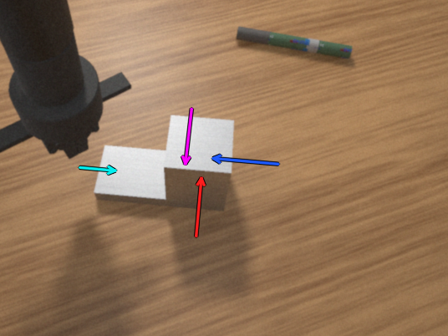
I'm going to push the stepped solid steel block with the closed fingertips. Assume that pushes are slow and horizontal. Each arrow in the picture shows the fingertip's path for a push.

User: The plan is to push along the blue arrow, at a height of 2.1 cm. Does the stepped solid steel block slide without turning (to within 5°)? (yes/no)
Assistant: no

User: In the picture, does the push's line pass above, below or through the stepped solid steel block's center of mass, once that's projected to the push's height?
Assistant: Above it

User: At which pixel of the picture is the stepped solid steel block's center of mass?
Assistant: (185, 167)

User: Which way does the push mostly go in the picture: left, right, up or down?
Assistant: left

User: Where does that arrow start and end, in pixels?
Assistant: From (278, 164) to (213, 158)
